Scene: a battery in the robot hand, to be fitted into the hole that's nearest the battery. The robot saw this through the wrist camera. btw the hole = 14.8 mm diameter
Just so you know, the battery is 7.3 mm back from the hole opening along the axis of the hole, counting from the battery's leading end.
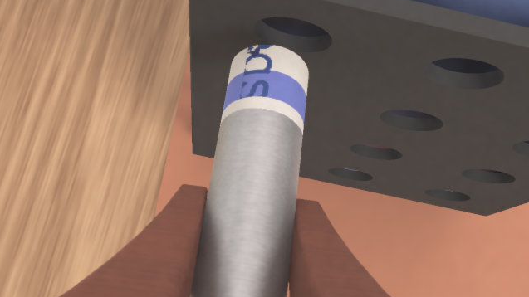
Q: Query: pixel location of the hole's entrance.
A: [292, 35]

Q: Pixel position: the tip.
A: [269, 70]

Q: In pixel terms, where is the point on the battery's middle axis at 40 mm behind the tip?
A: [242, 266]

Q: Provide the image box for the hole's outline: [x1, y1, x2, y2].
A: [253, 17, 332, 52]

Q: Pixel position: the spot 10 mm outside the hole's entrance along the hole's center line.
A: [282, 86]

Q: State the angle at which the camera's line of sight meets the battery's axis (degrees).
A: 48°

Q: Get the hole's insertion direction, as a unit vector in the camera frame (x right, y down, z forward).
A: [0.19, -0.96, 0.21]

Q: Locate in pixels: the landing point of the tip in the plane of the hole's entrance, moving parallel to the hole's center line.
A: [277, 34]

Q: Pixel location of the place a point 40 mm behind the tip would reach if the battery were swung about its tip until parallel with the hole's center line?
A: [225, 287]

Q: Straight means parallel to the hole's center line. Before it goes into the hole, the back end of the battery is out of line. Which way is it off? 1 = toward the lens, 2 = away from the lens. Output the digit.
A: 1

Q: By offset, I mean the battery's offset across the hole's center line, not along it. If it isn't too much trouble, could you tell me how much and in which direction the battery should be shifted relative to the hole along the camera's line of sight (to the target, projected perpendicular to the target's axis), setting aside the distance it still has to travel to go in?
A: 0.9 mm toward the camera

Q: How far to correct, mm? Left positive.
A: -2.9 mm

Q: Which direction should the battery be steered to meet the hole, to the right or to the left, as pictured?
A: It should be steered to the right.

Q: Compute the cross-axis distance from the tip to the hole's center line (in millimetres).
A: 3.0 mm
